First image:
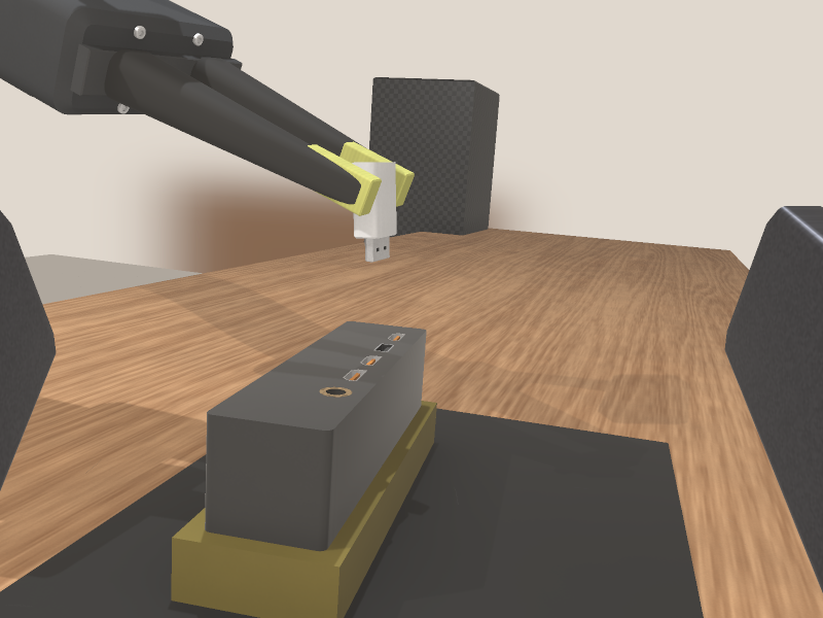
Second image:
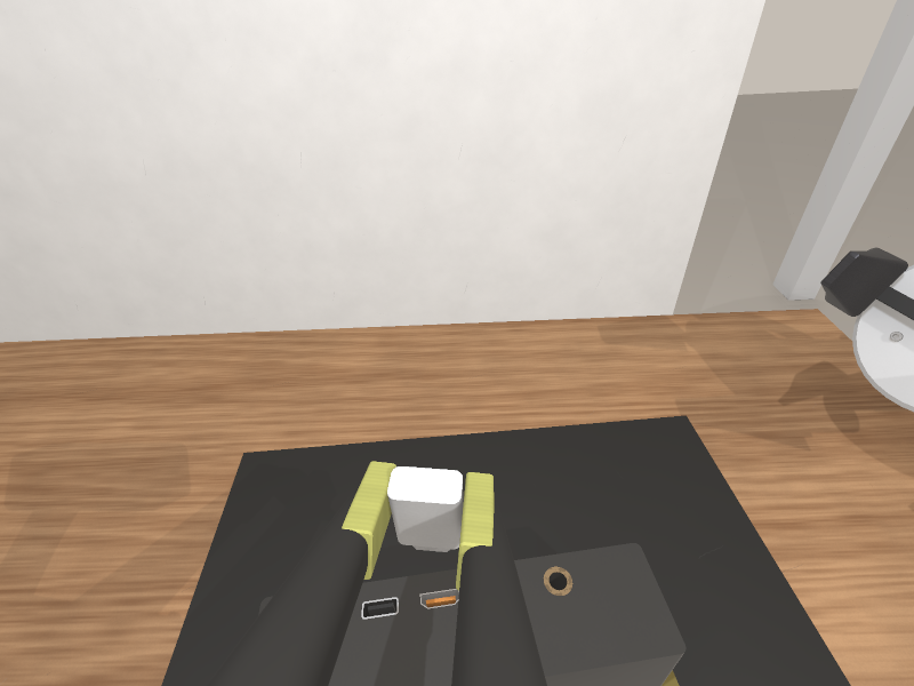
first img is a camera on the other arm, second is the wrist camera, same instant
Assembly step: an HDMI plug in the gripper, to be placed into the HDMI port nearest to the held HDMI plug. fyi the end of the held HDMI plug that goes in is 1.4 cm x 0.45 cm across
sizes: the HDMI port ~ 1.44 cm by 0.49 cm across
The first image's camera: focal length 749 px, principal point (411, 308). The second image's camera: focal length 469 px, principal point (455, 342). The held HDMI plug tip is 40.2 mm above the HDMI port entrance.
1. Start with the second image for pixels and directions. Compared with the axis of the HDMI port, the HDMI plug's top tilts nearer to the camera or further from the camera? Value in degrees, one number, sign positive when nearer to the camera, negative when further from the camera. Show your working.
If it were straight, the HDMI plug would be seen about 29° from end-on
It's seen about 24° from end-on
Its top leans 29 - 24 = 5° nearer to the camera, so its lower end points further from the camera
So: 5

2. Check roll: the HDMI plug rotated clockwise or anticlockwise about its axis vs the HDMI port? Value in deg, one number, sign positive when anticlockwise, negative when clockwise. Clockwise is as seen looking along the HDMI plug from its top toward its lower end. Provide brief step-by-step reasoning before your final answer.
Across its lower end, its midline runs from (410, 542) to (453, 546)
Matched to the HDMI port, that would run from (410, 547) to (453, 541)
So it's rolled about 13° clockwise
So: -13

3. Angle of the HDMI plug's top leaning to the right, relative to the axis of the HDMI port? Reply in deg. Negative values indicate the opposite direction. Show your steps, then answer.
Lower end at (432, 544)
30 mm back along its center line: (426, 497)
If it were straight, that would be at (424, 490)
The difference has a component of 1.7 px to the right
At about 3.57 px/mm, that's 1.7 / 3.57 = 0.5 mm
Its top leans asin(0.5 / 30) = 1° that way, so its lower end points to the left
So: 1
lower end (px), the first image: (376, 259)
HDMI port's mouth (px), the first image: (370, 360)
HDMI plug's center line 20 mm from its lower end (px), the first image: (375, 207)
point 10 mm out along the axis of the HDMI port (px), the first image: (371, 335)
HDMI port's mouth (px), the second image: (440, 598)
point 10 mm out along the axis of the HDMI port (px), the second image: (438, 586)
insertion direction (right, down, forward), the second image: [0.05, 0.78, 0.62]
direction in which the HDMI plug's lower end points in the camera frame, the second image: [0.02, 0.73, 0.68]
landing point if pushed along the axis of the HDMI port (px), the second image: (440, 598)
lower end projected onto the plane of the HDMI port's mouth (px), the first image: (370, 360)

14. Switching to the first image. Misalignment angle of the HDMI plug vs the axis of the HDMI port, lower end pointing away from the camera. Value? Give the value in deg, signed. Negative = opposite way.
0
